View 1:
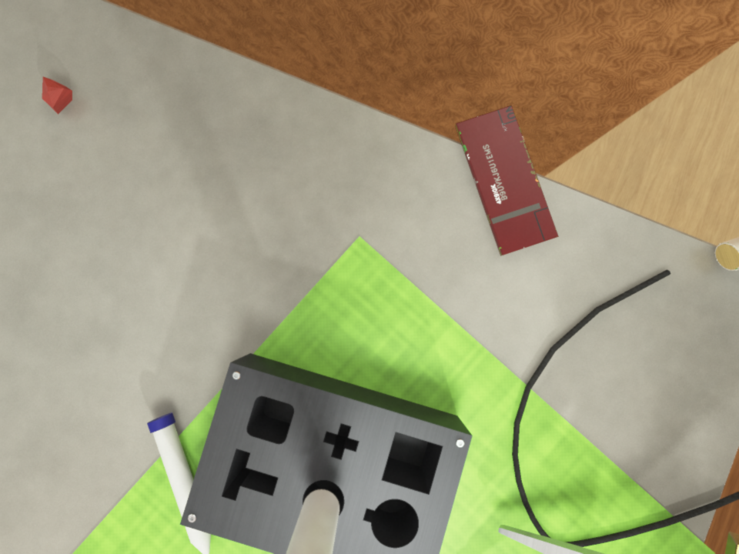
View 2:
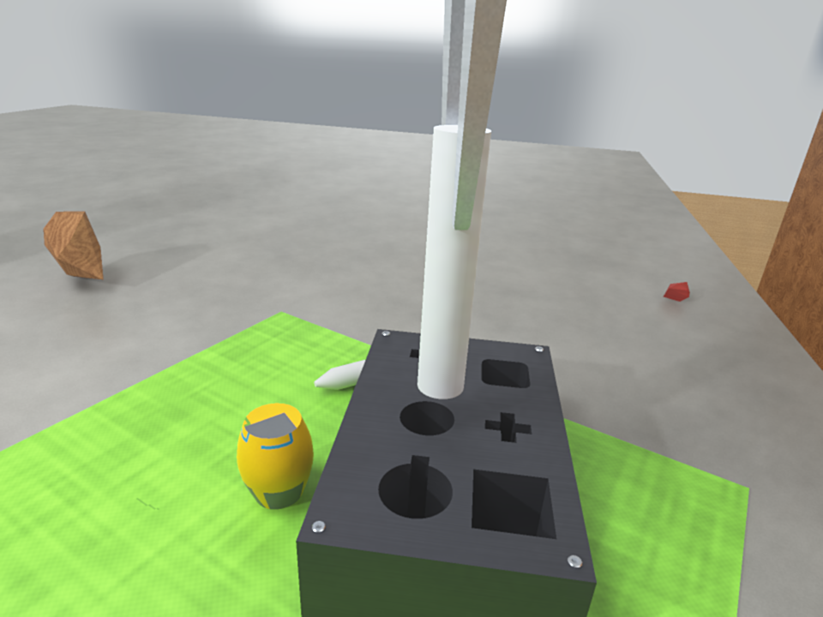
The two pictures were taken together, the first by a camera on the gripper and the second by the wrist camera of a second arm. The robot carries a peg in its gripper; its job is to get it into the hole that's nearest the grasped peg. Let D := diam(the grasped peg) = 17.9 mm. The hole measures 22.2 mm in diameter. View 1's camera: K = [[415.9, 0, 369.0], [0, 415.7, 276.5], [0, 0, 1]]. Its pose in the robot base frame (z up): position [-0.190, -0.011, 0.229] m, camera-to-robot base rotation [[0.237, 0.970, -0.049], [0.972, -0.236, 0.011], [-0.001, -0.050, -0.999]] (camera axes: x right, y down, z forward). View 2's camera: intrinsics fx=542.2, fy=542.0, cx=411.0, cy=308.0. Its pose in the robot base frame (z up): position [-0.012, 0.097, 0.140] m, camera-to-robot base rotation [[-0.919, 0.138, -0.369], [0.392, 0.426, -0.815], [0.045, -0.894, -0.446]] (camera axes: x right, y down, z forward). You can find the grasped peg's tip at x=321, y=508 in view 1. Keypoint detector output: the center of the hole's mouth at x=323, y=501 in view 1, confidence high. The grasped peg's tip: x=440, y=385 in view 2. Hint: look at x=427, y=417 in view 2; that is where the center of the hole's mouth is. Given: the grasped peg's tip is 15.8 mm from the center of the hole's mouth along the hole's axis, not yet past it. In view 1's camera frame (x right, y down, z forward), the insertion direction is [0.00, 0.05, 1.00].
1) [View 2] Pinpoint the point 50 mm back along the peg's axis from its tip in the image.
x=450, y=265

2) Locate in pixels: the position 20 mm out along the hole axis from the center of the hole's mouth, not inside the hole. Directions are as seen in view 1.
x=318, y=521

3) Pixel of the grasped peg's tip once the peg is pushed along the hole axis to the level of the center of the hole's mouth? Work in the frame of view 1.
x=324, y=493

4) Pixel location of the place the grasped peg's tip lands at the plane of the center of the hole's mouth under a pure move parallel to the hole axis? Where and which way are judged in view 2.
x=437, y=418

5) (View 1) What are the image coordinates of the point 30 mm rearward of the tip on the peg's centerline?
x=312, y=544

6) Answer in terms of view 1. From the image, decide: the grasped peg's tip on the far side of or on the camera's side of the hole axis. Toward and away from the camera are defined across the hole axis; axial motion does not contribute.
camera's side

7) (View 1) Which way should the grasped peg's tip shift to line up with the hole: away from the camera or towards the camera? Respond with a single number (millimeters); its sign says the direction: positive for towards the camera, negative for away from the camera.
-4.3
